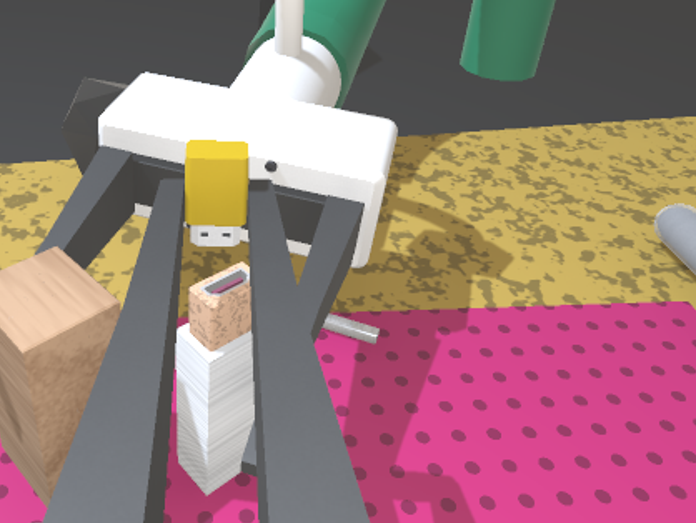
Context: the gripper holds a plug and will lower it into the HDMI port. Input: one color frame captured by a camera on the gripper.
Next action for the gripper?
Roll the plug 39° counterclockwise, as seen from its tail end. Shift the plug 4.0 mm right and 1.6 mm farther from the camera. Then guide it straight in.
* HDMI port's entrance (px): (227, 283)
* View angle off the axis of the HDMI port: 50°
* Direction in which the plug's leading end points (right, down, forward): [-0.03, 0.84, 0.55]
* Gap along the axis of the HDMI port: 16.3 mm
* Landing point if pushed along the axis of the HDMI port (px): (214, 286)
